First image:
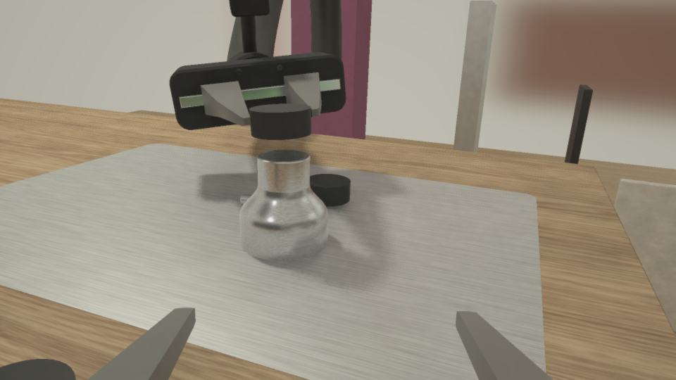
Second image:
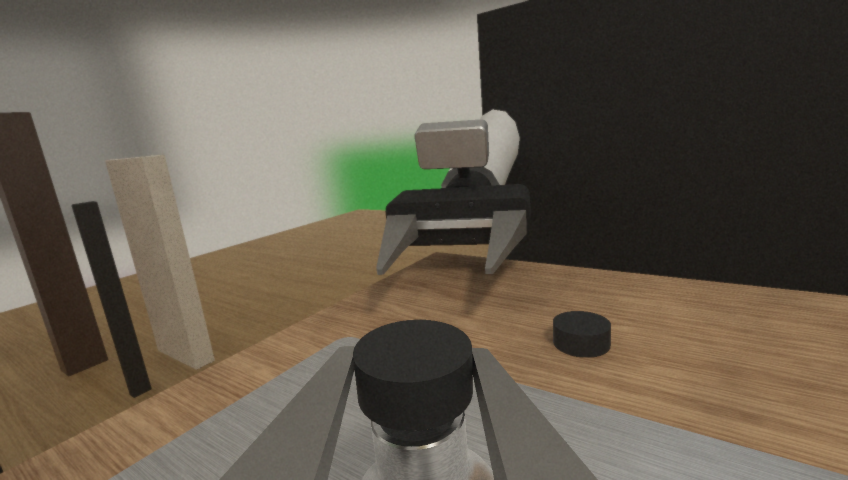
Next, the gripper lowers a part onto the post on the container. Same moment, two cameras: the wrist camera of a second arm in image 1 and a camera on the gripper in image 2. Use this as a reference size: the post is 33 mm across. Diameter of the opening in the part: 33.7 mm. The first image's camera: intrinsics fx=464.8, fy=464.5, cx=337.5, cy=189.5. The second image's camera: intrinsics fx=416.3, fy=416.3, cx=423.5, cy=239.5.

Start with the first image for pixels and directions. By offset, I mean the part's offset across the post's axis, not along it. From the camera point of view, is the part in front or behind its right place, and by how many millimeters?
Behind, 5.1 mm

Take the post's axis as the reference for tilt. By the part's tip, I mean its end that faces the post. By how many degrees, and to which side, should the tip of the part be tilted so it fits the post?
2° to the left
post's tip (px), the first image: (283, 155)
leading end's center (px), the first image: (281, 133)
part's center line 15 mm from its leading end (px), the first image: (280, 110)
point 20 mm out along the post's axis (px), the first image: (283, 123)
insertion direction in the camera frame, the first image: [-0.03, 0.95, 0.32]
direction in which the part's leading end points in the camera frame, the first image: [0.02, 0.95, 0.31]
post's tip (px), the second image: (417, 413)
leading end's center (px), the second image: (415, 390)
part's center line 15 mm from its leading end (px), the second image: (412, 350)
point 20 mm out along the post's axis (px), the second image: (411, 362)
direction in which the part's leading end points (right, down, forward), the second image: [0.05, 0.96, 0.27]
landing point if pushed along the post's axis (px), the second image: (419, 423)
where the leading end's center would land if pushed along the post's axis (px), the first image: (281, 153)

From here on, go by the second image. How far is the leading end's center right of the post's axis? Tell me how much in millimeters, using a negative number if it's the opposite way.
0.1

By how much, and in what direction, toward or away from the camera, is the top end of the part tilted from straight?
2° toward the camera
